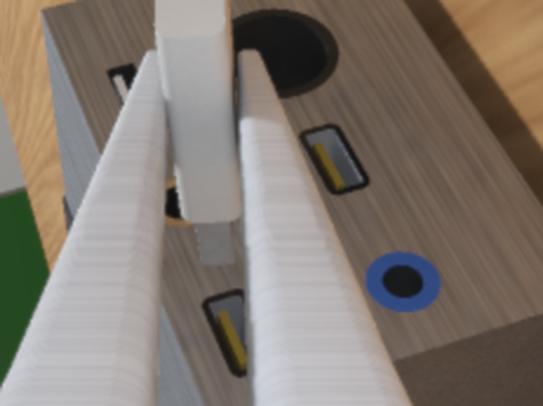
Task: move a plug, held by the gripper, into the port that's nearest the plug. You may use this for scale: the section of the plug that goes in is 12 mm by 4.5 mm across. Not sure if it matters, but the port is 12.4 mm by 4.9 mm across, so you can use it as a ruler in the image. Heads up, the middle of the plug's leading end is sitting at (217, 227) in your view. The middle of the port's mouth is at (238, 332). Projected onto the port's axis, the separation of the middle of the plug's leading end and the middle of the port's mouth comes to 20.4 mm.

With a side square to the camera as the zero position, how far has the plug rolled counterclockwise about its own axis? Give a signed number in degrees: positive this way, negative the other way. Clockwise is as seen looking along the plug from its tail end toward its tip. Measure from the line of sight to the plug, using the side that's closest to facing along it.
-4.9

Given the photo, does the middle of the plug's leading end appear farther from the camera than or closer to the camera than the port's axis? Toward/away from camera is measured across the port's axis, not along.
Farther

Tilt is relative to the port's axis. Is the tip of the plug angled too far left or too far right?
Too far right

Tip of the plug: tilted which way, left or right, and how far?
2.9° to the right

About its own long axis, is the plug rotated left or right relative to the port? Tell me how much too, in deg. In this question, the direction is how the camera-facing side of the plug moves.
19.6 deg left

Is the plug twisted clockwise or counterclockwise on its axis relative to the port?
Clockwise

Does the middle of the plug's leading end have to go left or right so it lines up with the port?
Right

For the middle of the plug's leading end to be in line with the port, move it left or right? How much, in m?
0.0028 m right

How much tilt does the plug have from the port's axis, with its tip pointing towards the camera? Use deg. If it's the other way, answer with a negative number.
-5.2

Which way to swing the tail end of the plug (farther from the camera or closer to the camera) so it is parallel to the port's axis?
Farther

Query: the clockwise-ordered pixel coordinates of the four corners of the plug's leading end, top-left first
(200, 192), (233, 190), (234, 264), (201, 266)

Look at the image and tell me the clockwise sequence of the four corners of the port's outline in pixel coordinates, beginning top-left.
(208, 303), (239, 294), (270, 361), (238, 371)

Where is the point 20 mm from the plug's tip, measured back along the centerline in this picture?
(207, 139)

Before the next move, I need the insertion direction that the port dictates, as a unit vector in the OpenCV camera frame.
[0.02, 0.70, 0.71]

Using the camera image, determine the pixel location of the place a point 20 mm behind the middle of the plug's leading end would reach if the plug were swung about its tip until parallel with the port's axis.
(215, 127)

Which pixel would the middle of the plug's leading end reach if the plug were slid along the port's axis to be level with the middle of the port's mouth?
(219, 316)

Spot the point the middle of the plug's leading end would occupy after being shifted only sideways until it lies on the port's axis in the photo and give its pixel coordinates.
(238, 243)

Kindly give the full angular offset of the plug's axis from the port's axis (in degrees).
6.0
